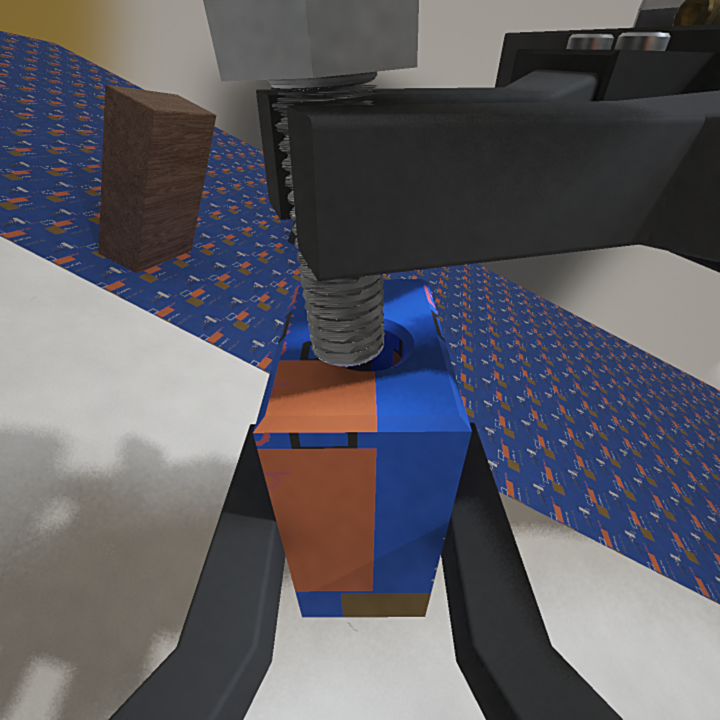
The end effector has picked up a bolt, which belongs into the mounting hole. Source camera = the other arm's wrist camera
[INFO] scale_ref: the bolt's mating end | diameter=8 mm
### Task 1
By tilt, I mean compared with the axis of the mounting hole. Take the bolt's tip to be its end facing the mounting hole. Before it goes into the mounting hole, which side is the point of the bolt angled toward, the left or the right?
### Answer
It's angled toward the right.
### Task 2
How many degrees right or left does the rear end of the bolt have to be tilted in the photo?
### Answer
2.8° right.
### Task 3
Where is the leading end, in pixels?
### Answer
(348, 345)
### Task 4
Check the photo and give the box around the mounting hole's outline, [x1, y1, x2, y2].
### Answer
[328, 320, 405, 365]
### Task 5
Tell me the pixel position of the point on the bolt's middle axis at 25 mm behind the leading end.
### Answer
(320, 52)
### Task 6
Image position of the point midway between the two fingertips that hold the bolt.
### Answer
(283, 173)
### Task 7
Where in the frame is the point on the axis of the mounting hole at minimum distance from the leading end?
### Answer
(367, 320)
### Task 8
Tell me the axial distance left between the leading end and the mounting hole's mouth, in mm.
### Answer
3 mm
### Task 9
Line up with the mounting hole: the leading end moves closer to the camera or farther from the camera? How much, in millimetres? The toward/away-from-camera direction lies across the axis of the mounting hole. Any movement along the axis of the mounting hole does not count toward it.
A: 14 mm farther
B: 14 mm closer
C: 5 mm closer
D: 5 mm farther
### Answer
D
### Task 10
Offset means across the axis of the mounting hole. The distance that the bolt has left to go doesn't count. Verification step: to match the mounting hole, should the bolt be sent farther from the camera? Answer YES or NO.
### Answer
YES
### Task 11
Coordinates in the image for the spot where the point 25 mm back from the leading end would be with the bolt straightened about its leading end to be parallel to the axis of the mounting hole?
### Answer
(338, 51)
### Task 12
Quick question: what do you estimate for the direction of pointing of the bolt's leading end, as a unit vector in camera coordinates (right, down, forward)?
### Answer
[0.06, 0.78, 0.62]
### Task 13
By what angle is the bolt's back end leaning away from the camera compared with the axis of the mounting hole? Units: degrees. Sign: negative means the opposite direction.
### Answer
-0.2
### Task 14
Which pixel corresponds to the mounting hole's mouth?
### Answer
(367, 341)
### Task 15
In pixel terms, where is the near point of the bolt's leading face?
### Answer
(348, 367)
